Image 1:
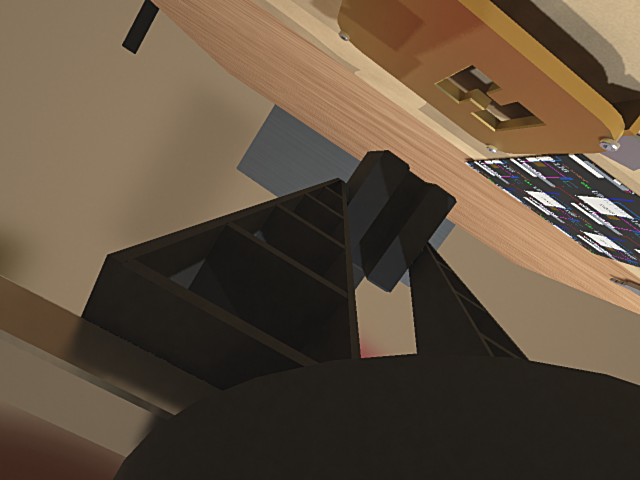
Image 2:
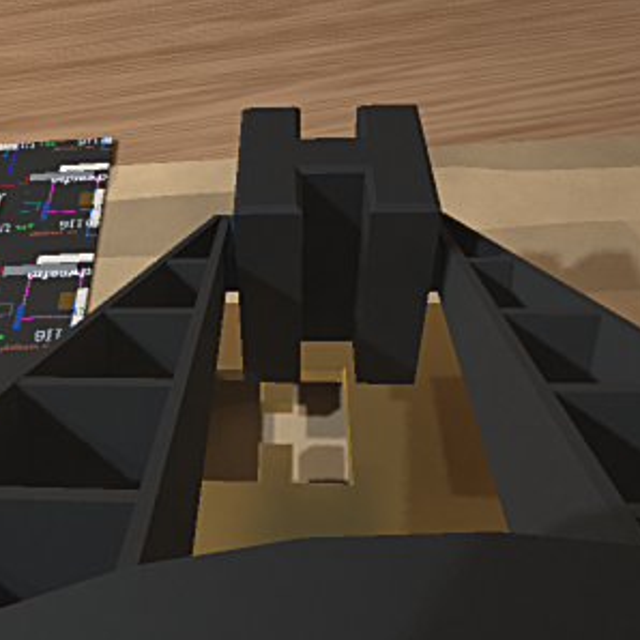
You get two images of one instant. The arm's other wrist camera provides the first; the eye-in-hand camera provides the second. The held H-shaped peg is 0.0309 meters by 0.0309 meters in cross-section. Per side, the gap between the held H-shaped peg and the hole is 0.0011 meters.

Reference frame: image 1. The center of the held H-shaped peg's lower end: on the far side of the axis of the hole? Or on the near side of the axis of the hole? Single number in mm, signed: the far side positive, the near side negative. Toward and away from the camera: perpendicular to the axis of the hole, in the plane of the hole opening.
-9
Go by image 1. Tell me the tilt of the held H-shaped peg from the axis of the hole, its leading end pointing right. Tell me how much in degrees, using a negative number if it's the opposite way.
0
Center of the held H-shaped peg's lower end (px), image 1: (409, 172)
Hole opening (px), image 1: (484, 102)
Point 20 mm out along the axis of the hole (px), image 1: (452, 147)
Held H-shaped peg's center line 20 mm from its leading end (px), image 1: (379, 216)
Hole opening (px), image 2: (276, 420)
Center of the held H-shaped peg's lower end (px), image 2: (325, 326)
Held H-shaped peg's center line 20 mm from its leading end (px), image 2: (328, 249)
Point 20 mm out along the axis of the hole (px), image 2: (275, 364)
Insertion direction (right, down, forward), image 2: [0.07, 0.74, 0.67]
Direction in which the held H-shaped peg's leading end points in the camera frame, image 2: [0.07, 0.74, 0.67]
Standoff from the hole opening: 38 mm
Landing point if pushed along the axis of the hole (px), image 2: (320, 441)
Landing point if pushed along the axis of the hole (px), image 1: (471, 83)
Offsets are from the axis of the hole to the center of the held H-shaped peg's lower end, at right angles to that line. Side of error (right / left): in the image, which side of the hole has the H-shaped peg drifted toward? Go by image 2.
Right
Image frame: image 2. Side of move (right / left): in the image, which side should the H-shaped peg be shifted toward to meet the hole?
Left
